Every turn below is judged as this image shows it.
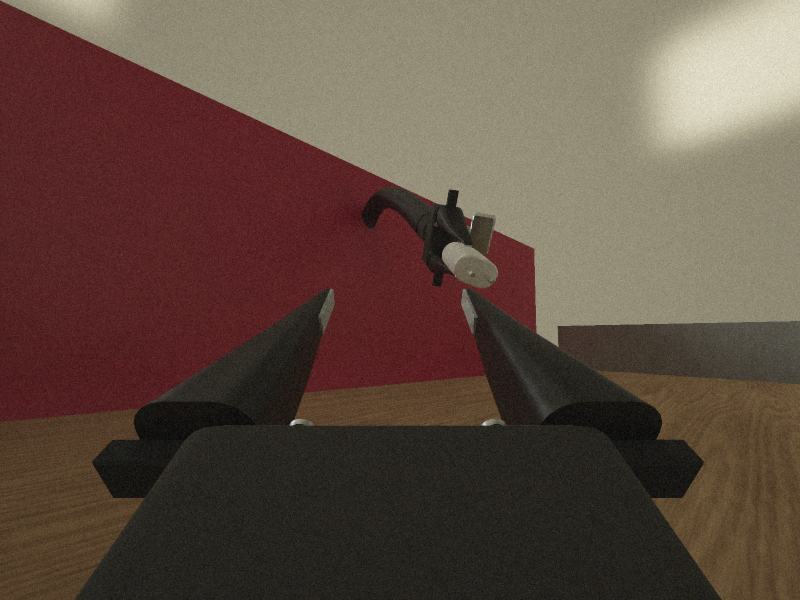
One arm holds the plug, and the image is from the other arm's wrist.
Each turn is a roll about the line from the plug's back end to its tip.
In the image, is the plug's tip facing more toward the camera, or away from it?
Toward
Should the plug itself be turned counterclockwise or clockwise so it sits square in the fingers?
Counterclockwise
